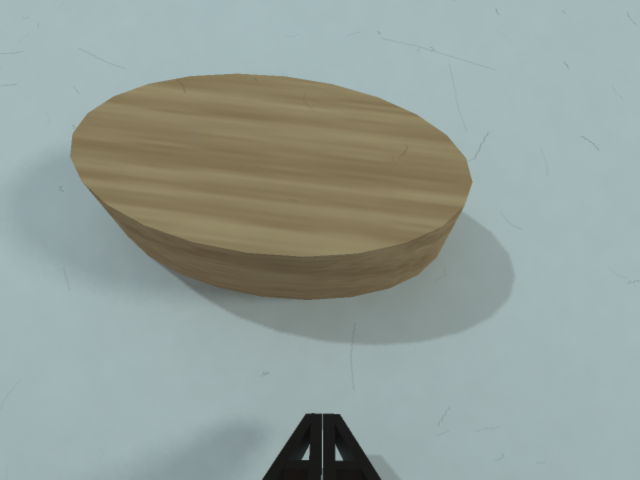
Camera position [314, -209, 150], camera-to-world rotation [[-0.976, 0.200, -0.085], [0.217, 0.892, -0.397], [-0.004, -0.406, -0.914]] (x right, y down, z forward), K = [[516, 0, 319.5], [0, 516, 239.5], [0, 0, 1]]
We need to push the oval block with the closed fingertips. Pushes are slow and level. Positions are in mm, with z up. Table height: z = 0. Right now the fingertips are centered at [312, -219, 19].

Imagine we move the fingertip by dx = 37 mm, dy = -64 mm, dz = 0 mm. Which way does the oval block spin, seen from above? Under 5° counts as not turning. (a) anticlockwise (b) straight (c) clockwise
c
